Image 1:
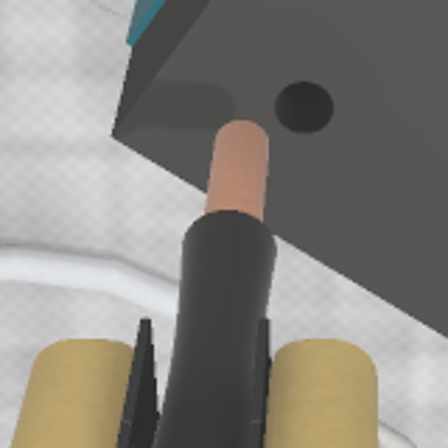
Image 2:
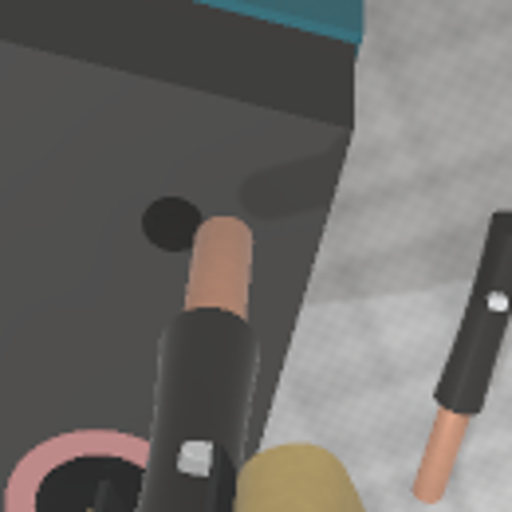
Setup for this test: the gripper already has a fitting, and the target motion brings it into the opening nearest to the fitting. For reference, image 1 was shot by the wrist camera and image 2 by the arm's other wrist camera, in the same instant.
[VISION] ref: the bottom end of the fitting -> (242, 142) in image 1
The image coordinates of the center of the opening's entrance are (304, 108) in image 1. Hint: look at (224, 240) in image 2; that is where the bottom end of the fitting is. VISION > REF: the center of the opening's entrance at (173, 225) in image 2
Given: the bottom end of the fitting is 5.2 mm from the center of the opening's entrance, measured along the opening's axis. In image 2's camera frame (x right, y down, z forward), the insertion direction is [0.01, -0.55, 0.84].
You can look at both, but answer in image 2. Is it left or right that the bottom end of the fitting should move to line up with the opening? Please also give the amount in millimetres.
3.7 mm left
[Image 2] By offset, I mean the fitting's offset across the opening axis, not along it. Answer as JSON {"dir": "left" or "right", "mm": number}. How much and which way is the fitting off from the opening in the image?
{"dir": "right", "mm": 3.7}
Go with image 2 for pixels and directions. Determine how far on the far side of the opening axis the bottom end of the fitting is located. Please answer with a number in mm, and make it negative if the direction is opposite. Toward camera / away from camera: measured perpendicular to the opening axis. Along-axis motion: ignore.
-2.4
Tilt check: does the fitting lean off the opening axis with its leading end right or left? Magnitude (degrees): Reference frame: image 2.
0°
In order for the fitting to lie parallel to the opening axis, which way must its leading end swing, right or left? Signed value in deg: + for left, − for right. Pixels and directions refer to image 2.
0
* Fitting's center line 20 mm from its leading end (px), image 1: (223, 298)
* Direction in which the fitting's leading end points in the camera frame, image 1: [0.00, -0.55, 0.84]
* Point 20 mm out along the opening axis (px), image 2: (142, 376)
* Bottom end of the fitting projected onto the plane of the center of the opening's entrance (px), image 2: (229, 205)
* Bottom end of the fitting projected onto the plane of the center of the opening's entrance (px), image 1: (245, 109)
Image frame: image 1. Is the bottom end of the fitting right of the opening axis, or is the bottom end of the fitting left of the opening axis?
Left
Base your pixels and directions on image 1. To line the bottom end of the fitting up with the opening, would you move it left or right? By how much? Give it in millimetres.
4.4 mm right
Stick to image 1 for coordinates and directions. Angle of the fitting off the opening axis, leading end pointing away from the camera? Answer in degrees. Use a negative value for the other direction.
0
